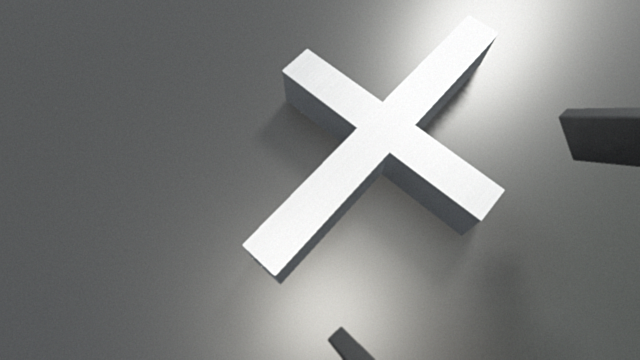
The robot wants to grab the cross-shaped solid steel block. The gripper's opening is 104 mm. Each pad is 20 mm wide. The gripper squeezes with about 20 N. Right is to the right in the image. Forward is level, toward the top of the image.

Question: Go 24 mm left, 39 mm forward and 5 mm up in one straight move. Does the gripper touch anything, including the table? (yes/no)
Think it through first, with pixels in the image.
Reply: Path of the gripper's tip: (471, 232) to (392, 122)
Height above the table: 38 mm to 43 mm
Nothing is in the way.
Answer: no
